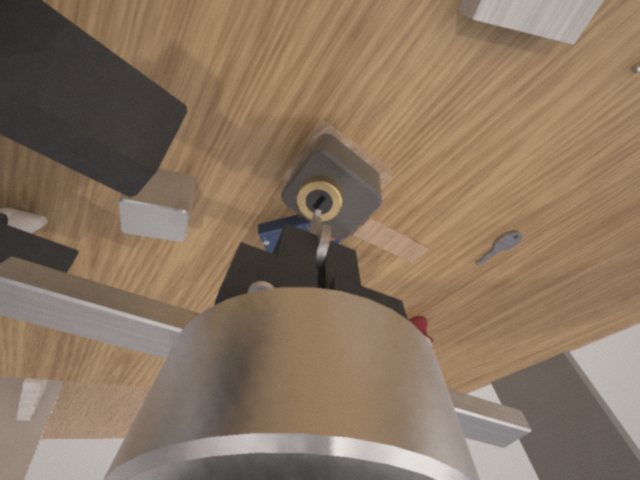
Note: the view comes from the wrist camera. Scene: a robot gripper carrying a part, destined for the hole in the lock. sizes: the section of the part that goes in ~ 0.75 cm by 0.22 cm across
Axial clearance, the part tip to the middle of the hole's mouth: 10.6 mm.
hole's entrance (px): [319, 202]
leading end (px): [316, 213]
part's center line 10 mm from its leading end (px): [315, 223]
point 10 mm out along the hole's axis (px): [316, 212]
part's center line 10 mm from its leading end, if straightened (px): [313, 224]
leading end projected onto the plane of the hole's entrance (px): [319, 202]
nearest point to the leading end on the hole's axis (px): [315, 213]
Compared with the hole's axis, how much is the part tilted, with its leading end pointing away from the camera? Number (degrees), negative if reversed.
+5
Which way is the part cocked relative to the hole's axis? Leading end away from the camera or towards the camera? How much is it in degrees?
5° away
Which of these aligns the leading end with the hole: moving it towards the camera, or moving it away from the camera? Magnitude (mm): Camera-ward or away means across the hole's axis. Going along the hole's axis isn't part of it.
0 mm
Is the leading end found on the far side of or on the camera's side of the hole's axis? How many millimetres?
0 mm
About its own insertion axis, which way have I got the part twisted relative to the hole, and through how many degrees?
Counterclockwise, through 13 degrees.
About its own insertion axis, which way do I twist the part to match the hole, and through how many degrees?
Clockwise, through 13 degrees.
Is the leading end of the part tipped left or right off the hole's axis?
left
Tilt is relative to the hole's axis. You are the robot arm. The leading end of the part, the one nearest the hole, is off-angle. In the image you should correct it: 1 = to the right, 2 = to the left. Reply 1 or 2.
1
